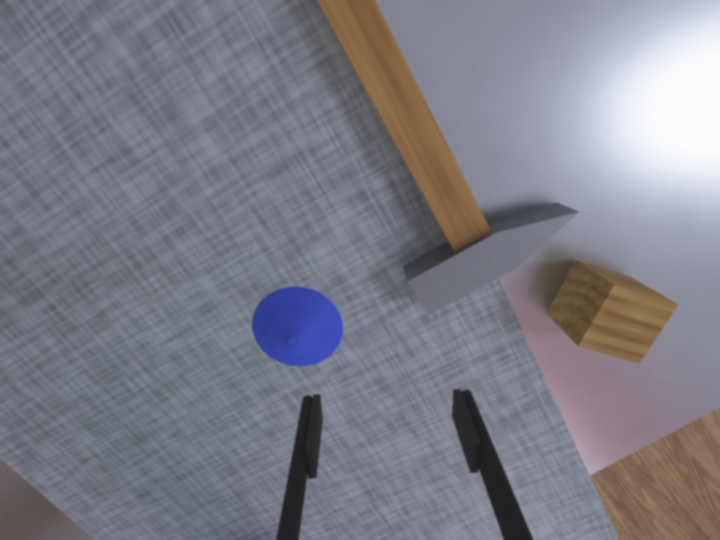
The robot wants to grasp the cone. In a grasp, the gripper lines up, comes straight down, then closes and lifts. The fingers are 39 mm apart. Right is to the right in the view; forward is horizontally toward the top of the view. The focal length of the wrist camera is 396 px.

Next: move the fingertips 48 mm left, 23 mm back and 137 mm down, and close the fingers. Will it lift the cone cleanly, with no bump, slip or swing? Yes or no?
No

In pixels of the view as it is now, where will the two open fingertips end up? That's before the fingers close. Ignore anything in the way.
(266, 290) and (326, 288)
